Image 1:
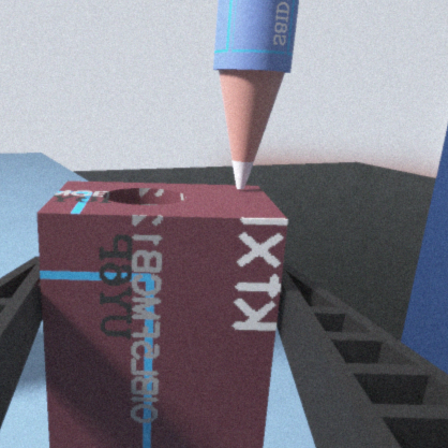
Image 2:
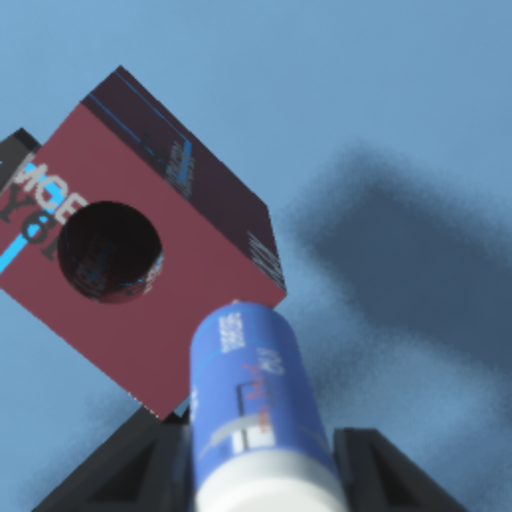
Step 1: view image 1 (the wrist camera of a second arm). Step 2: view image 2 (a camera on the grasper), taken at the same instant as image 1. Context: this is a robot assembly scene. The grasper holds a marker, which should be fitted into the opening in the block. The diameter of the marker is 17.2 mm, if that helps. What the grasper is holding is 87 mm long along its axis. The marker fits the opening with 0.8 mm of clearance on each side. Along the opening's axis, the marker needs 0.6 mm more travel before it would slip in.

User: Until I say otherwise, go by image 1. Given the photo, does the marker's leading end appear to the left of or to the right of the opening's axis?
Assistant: right

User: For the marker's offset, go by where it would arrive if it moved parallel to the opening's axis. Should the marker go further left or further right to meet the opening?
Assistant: left

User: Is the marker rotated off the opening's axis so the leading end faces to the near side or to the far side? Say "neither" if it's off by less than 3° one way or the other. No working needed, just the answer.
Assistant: neither
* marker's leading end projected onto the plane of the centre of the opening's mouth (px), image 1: (240, 190)
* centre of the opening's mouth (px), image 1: (144, 195)
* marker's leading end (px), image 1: (240, 188)
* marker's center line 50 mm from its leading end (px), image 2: (253, 413)

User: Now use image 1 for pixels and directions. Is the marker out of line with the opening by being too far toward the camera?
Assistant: No

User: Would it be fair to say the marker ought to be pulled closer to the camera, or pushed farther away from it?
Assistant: pulled
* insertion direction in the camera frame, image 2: [-0.05, -0.44, 0.90]

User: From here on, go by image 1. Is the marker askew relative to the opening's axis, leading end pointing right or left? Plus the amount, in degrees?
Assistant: left, 1°
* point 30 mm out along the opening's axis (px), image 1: (146, 52)
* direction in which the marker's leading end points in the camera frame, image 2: [-0.08, -0.44, 0.89]
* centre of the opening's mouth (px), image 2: (110, 253)
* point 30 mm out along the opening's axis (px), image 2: (90, 304)
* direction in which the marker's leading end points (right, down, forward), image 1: [-0.04, 0.95, 0.32]
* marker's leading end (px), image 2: (237, 304)
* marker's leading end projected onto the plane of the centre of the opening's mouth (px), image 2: (236, 303)

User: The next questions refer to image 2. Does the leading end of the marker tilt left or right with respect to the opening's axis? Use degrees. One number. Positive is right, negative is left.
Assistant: -2

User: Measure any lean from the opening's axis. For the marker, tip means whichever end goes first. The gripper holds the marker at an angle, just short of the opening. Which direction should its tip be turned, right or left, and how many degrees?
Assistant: Right, 2 degrees
